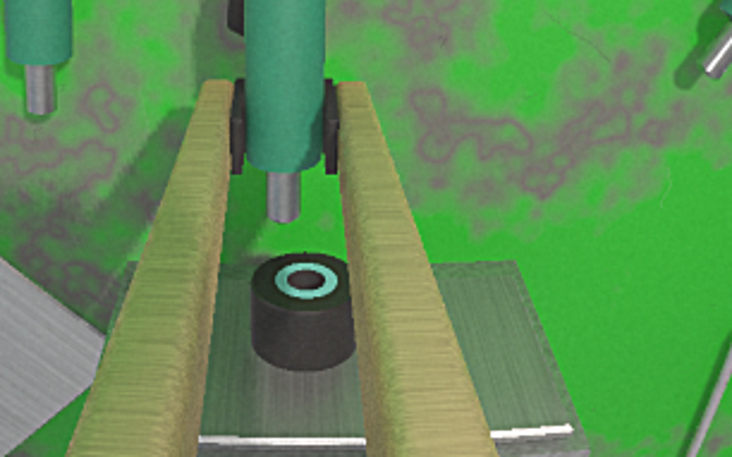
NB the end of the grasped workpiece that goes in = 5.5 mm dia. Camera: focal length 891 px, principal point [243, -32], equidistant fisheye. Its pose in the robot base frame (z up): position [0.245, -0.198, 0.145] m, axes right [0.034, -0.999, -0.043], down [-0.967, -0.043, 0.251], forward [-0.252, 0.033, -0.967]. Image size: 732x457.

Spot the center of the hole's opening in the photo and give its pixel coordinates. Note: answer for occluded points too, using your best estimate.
[306, 280]
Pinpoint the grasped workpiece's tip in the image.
[283, 217]
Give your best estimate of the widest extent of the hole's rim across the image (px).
39 px
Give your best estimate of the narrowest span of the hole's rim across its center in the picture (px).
22 px
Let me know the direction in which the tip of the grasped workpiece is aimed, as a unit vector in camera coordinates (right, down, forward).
[0.01, 0.97, 0.26]
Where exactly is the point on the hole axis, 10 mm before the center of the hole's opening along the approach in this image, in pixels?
[307, 227]
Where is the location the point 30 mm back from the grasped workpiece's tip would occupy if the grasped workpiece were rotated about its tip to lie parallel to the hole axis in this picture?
[284, 36]
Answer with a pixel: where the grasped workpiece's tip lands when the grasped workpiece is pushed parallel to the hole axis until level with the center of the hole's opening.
[282, 272]
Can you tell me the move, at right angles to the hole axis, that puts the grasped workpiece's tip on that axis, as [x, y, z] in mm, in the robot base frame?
[0.2, -3.8, 2.2]
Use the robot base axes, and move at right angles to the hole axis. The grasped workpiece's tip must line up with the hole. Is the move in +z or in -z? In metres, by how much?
+z, 0.002 m
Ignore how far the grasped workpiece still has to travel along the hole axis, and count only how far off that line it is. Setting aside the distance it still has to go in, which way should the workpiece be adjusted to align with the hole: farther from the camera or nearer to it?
Nearer
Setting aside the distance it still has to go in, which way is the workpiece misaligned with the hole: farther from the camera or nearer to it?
Farther
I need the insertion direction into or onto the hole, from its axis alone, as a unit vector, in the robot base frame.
[-1.00, -0.04, 0.00]
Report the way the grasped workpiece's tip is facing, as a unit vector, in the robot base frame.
[-1.00, -0.04, -0.01]
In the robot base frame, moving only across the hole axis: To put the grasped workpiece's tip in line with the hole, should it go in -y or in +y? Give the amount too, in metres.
-y, 0.004 m
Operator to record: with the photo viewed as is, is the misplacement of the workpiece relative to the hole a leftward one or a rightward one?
Leftward
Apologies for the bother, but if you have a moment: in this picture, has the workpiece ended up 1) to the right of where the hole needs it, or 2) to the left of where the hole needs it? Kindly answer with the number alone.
2
